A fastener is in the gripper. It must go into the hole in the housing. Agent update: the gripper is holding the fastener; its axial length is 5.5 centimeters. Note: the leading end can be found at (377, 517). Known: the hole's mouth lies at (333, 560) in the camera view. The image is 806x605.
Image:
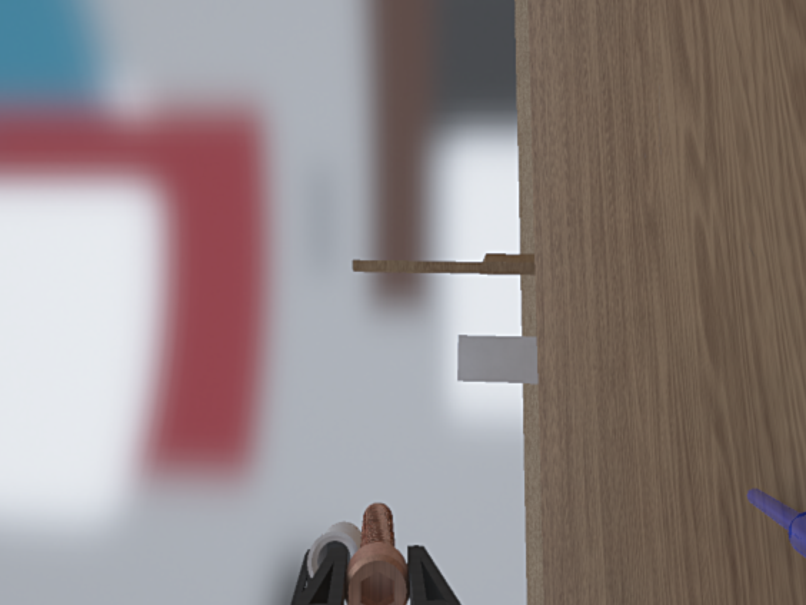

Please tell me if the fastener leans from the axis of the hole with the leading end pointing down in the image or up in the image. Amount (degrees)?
Up, 15°
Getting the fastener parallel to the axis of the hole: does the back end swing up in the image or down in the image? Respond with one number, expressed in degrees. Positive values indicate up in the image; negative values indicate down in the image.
15
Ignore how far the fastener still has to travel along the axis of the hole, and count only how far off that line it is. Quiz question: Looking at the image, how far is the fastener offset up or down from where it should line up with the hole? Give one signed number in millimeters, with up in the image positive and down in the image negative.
+15.1 mm
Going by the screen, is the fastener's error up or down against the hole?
The error is up on the screen.
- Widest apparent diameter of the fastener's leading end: 31 px
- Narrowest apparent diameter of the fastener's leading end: 29 px
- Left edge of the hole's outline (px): (316, 560)
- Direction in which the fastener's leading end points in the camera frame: [-0.05, 0.13, 0.99]
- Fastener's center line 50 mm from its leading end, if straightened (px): (373, 532)
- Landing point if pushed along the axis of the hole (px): (378, 516)
